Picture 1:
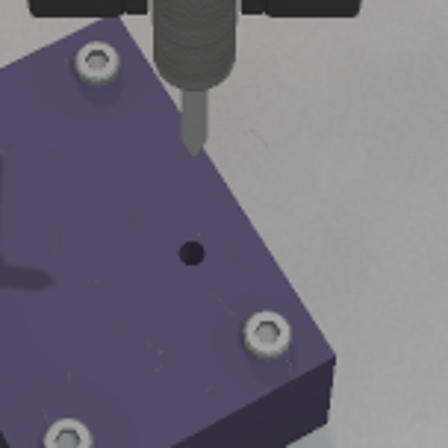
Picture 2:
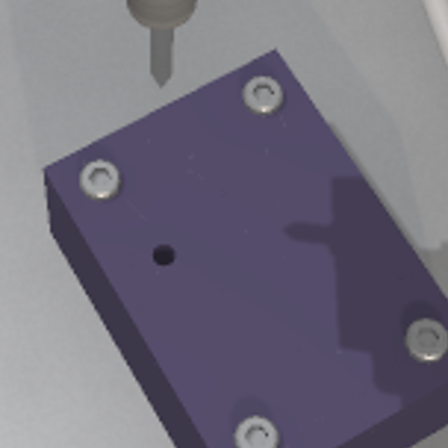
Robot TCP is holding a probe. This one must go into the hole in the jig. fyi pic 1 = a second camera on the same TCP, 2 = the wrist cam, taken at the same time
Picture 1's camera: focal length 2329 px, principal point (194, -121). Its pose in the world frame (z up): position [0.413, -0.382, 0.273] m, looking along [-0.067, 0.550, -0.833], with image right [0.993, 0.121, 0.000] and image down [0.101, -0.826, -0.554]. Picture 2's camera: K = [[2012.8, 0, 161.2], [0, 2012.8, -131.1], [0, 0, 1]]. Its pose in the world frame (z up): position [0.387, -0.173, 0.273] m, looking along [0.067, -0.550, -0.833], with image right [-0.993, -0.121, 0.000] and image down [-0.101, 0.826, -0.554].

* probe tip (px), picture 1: (194, 154)
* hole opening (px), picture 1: (191, 253)
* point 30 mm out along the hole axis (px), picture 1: (191, 129)
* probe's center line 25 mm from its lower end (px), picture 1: (194, 27)
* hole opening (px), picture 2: (164, 255)
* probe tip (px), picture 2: (161, 86)
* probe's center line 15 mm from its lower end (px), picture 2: (161, 22)
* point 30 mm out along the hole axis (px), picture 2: (164, 152)
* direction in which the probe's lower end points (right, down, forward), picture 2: [0.00, 0.55, 0.83]
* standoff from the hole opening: 35.4 mm
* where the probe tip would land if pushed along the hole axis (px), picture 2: (161, 214)
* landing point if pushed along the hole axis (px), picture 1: (194, 300)
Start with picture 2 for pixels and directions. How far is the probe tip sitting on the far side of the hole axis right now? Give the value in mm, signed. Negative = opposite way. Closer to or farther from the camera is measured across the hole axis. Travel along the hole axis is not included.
5.6
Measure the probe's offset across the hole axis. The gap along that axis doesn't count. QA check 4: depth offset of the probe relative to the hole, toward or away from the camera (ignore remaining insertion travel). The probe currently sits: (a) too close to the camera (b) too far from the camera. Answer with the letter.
b
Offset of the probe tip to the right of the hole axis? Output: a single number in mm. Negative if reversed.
-0.3
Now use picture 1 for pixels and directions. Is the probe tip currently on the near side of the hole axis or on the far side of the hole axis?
near side
